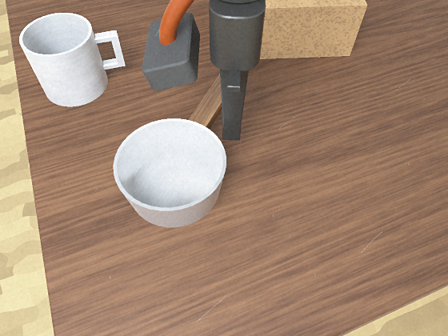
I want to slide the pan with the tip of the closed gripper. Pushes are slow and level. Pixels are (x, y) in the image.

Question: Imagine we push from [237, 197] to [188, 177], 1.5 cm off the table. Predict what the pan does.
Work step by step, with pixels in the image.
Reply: In the image, it goes mostly left.
The center of mass is at [176, 171].
The push's line passes through the center of mass.
Pushing left, through the center of mass, slides it with almost no turn.
Answer: It slides along with almost no turn.
